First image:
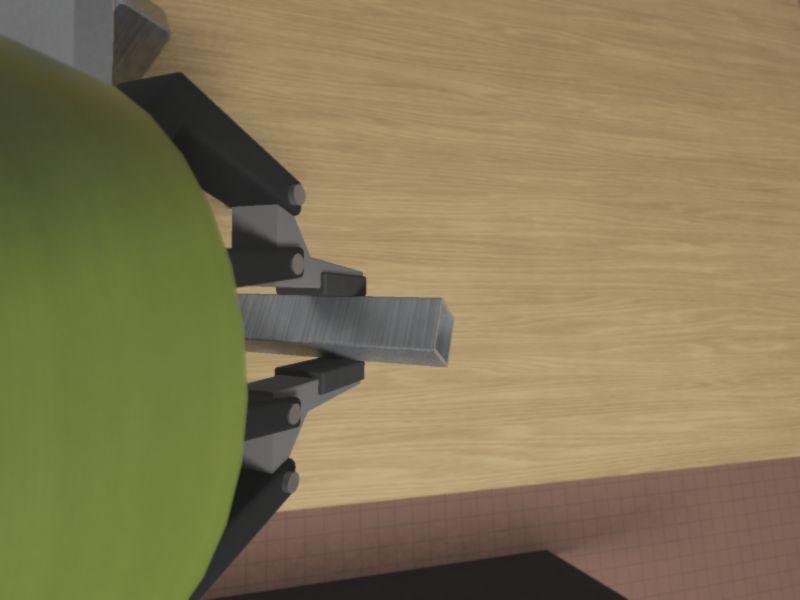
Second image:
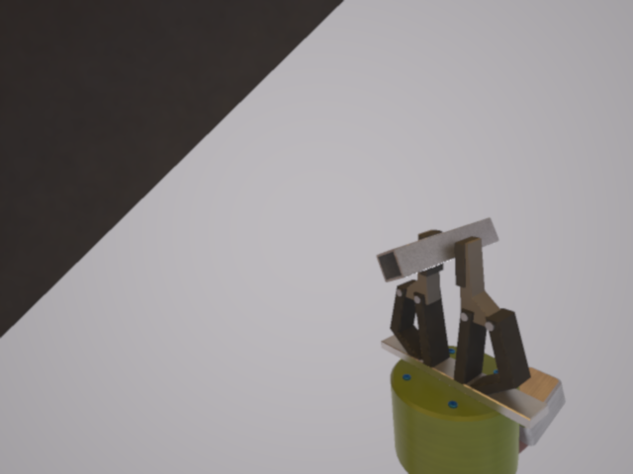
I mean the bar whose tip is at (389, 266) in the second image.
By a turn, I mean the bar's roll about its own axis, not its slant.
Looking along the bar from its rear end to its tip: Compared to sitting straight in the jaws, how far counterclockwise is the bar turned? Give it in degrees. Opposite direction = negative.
-24.6
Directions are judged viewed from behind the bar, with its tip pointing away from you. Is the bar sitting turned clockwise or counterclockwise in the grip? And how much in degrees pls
clockwise, 24.6°
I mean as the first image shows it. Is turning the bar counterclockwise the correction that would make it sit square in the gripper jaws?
yes
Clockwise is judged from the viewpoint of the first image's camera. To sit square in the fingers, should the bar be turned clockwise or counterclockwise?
counterclockwise
